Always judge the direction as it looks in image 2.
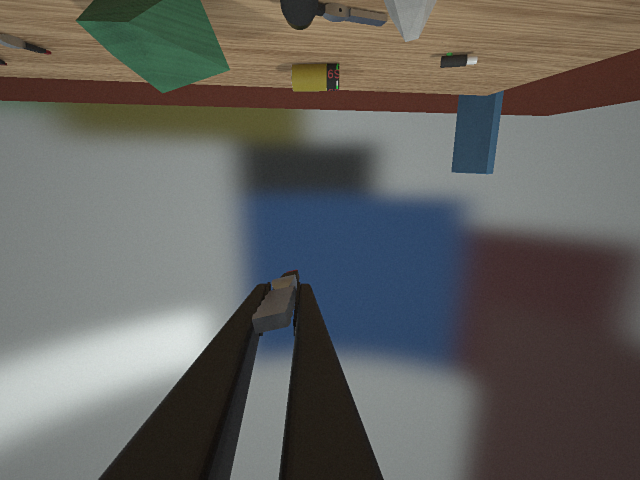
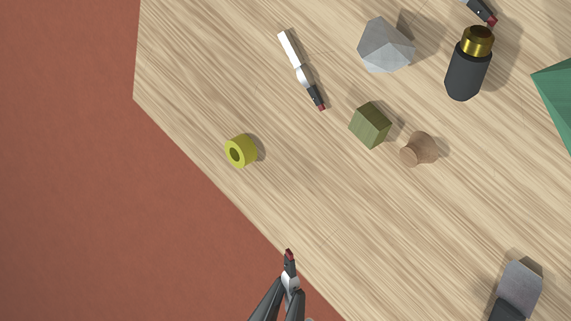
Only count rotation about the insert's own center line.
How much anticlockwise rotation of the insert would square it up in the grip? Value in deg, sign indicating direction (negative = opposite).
13

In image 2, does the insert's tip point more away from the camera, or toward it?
Toward

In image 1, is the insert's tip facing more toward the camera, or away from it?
Away

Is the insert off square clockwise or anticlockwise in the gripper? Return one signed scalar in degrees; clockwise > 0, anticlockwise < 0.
13
